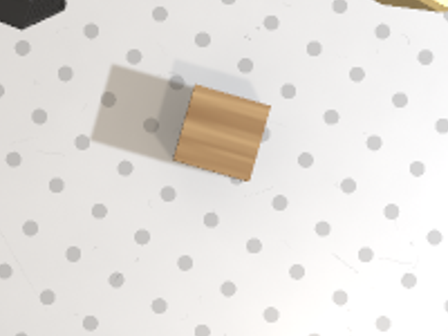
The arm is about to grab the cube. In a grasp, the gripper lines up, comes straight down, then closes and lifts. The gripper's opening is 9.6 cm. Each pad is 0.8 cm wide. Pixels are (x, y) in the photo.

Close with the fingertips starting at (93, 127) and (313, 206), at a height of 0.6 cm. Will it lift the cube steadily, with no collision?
Yes
